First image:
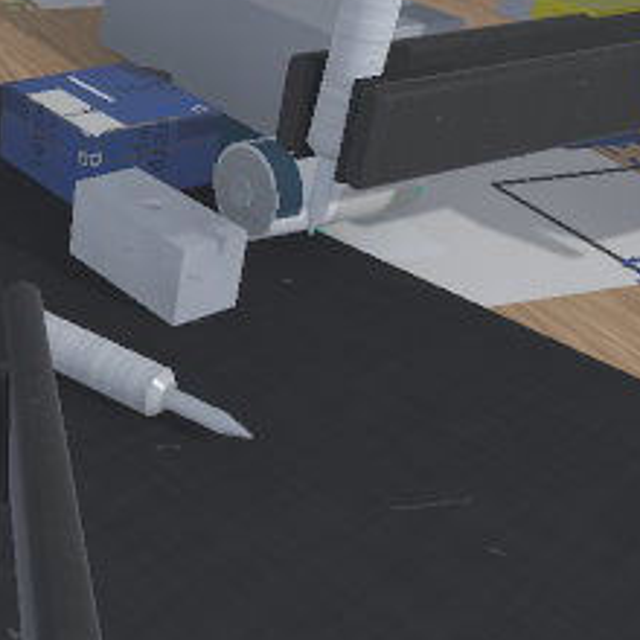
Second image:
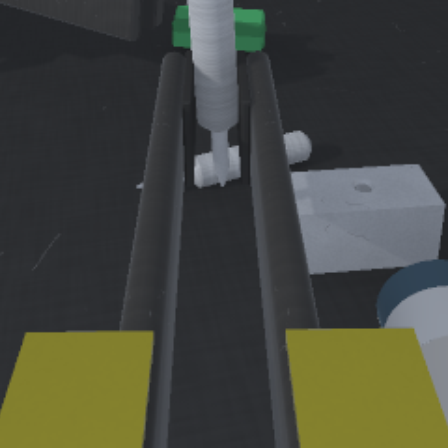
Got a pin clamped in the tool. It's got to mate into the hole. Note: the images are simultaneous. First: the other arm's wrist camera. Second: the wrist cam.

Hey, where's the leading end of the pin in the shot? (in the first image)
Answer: (309, 234)
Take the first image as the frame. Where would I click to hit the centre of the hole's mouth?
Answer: (152, 204)
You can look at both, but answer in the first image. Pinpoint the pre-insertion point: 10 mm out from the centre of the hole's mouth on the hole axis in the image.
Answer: (156, 166)
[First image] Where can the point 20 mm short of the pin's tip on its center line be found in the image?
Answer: (332, 147)
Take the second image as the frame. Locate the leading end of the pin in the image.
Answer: (222, 186)
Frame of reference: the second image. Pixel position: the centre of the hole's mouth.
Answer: (363, 185)
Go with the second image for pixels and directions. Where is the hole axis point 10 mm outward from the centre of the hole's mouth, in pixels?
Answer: (365, 155)
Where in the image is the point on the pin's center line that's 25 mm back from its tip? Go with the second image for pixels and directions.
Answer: (217, 102)
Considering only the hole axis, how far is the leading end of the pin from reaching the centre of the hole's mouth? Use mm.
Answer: 8.8 mm
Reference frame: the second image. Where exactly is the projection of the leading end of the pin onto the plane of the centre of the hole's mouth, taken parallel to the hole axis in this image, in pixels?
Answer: (223, 213)
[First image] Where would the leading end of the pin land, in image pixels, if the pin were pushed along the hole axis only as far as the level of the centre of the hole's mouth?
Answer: (302, 270)
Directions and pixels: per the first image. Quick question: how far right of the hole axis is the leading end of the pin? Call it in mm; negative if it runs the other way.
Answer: 35.0
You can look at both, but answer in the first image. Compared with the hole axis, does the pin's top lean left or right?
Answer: Right
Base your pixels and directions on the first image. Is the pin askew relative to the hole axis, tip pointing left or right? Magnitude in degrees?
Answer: 3° left
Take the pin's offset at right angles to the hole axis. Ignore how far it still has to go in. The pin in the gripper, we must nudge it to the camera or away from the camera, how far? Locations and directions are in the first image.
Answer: Away from the camera, 21.7 mm.
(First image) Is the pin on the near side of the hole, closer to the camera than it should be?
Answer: Yes
